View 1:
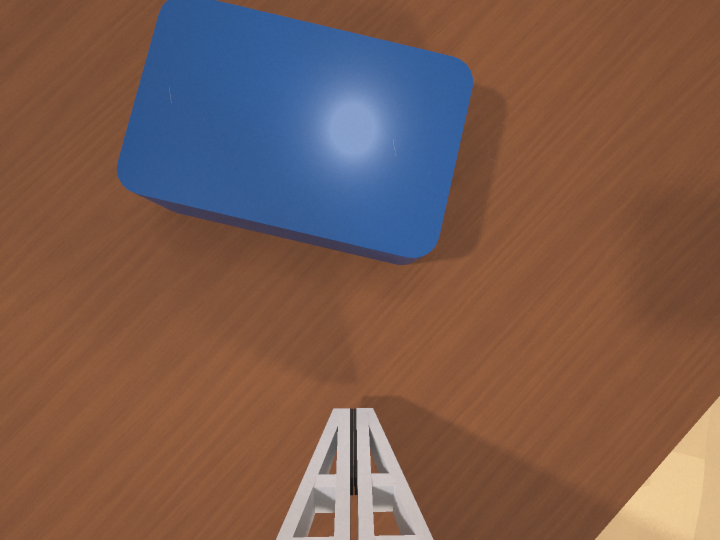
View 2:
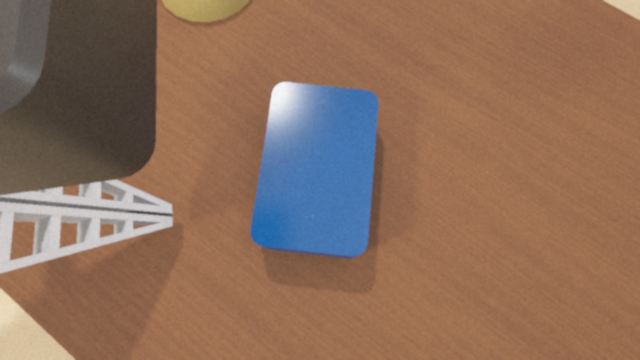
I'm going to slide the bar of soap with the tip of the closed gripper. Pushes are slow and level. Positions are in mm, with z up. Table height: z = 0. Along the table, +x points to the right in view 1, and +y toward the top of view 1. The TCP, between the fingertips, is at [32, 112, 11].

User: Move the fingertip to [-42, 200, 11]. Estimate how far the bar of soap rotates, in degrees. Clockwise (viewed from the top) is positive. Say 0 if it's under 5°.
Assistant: 17
